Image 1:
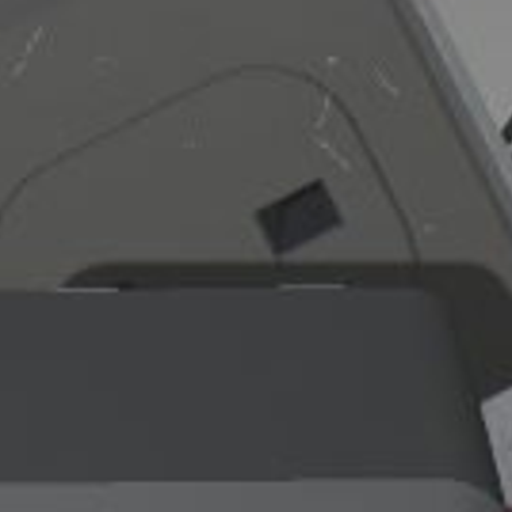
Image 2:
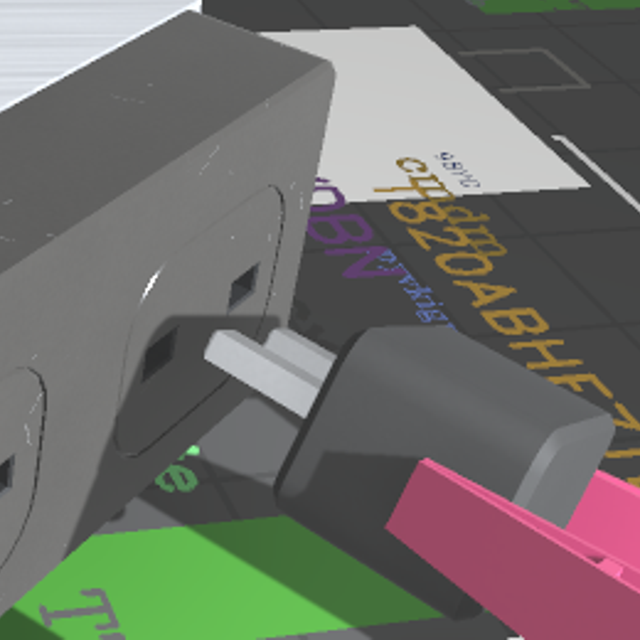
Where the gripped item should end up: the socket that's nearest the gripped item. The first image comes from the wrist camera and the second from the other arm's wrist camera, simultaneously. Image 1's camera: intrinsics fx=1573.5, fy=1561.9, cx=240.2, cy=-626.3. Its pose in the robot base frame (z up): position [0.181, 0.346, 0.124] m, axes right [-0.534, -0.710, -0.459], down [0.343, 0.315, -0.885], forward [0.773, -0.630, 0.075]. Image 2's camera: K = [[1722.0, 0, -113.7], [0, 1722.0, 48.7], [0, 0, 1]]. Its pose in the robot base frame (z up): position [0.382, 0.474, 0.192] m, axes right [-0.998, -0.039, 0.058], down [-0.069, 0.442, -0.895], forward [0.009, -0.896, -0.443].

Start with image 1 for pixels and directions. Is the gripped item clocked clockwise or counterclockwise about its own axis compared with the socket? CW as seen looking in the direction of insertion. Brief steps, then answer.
Across its tip, its midline runs from [52, 305] to [343, 303]
Matched to the socket, that would run from [69, 371] to [327, 237]
So it's rolled about 27° clockwise
So: clockwise
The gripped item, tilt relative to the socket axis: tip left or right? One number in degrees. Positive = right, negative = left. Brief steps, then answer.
Tip at [198, 304]
20 mm back along its center line: [196, 445]
If it were straight, that would be at [187, 426]
The difference has a component of 10.6 px right
At about 11.81 px/mm, that's 10.6 / 11.81 = 0.9 mm
Its rear end leans asin(0.9 / 20) = 3° that way, so its tip points left
So: -3
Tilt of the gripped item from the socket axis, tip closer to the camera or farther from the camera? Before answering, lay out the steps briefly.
If it were straight, the gripped item would be seen about 27° from end-on
It's seen about 31° from end-on
Its rear end leans 31 - 27 = 4° farther from the camera, so its tip points closer to the camera
So: closer
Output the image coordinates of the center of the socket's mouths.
[203, 270]
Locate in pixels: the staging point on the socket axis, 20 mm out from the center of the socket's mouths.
[193, 381]
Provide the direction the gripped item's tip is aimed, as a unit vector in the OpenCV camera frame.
[-0.02, -0.01, 1.00]
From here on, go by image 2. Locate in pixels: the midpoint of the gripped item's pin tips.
[245, 340]
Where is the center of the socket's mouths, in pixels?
[202, 320]
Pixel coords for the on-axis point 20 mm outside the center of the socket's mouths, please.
[335, 383]
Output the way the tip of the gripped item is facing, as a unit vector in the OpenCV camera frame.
[-0.75, -0.41, 0.52]
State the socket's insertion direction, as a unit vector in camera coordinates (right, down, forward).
[-0.76, -0.33, 0.56]
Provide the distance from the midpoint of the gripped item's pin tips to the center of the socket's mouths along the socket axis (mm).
6.7
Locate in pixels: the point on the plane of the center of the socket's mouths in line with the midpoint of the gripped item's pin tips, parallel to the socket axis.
[202, 320]
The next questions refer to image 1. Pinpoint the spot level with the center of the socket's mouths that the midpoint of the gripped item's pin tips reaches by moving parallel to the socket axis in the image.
[201, 270]
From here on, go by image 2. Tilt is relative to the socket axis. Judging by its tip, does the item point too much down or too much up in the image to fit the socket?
up
